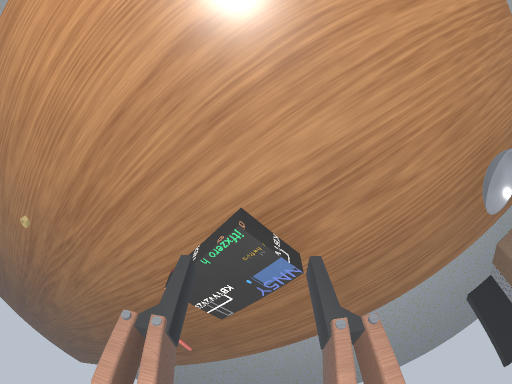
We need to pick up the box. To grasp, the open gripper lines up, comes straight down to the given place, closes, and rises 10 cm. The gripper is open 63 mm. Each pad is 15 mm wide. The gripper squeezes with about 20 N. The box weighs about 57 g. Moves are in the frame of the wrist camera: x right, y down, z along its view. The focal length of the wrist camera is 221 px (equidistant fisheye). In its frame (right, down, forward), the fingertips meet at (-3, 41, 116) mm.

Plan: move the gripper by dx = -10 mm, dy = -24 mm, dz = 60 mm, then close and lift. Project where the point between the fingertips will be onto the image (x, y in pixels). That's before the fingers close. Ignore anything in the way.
(239, 213)

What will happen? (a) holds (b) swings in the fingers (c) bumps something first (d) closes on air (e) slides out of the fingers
e

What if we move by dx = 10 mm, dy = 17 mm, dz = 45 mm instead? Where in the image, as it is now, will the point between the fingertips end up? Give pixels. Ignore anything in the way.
(264, 269)

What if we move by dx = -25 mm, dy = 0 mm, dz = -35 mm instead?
(187, 293)

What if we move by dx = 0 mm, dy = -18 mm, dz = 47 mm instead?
(252, 223)

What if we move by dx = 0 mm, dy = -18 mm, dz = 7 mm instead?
(251, 233)

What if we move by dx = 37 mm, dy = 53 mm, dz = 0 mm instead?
(310, 340)

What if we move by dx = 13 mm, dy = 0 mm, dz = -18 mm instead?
(276, 279)

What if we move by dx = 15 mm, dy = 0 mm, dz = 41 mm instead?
(272, 248)

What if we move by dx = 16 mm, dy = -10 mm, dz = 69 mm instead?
(271, 229)
